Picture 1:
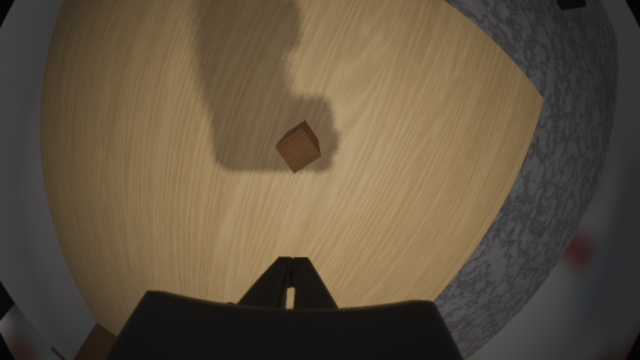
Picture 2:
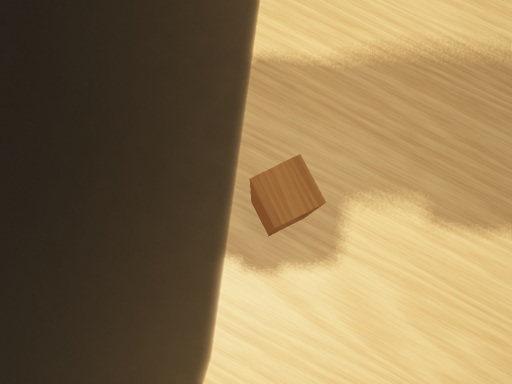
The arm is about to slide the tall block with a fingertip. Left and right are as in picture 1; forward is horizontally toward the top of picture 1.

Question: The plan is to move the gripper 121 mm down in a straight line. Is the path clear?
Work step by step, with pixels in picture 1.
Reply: Path of the gripper's tip: (293, 262) to (301, 185)
Height above the table: 166 mm to 45 mm
Nothing is in the way.
Answer: Yes
